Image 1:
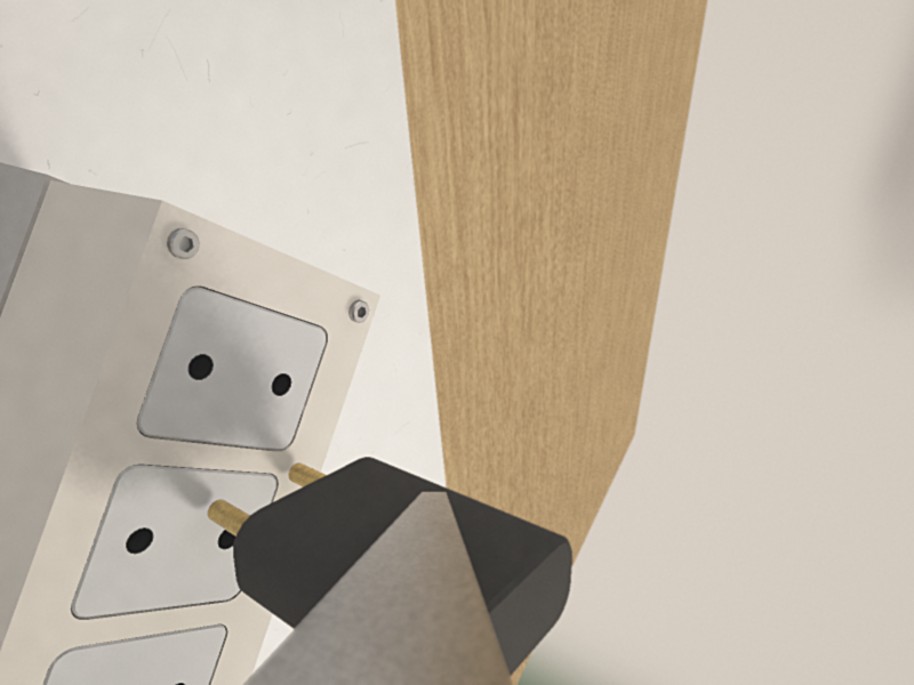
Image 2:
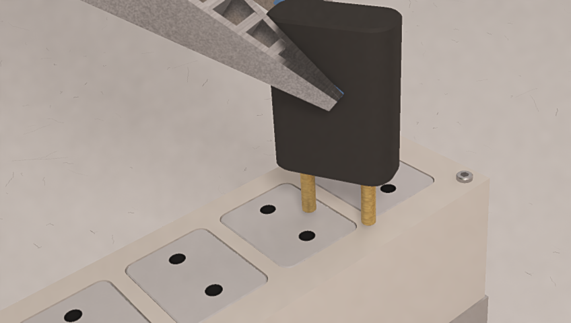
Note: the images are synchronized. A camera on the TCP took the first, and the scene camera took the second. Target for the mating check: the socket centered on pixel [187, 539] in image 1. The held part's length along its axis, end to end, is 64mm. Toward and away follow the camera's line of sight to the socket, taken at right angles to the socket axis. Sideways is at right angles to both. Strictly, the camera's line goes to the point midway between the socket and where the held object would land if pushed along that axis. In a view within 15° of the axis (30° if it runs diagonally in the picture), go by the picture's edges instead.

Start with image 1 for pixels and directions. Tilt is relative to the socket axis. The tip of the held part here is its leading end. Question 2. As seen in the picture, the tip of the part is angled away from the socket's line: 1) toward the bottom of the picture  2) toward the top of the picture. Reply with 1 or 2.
1

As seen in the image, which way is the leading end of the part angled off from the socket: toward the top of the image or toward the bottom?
bottom

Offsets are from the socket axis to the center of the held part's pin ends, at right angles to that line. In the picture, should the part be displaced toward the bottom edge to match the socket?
Yes

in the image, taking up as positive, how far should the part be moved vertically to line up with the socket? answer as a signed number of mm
-15.0 mm

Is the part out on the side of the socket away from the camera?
Yes

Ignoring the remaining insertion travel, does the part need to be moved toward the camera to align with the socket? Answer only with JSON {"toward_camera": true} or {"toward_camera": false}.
{"toward_camera": true}

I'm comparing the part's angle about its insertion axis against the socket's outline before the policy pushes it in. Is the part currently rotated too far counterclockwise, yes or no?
Yes.

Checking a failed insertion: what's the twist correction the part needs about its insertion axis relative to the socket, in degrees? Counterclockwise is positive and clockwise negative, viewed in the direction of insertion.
-27°
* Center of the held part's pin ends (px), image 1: (257, 489)
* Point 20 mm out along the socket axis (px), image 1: (244, 586)
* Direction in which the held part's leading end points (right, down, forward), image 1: [-0.79, -0.18, 0.59]
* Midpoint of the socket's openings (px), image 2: (286, 222)
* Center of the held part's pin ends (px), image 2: (338, 216)
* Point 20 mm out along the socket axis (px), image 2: (280, 167)
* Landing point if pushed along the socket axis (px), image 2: (338, 221)
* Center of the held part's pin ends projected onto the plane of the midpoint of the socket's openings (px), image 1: (252, 486)

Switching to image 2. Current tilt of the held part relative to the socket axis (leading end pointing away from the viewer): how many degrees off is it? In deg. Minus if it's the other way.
-1
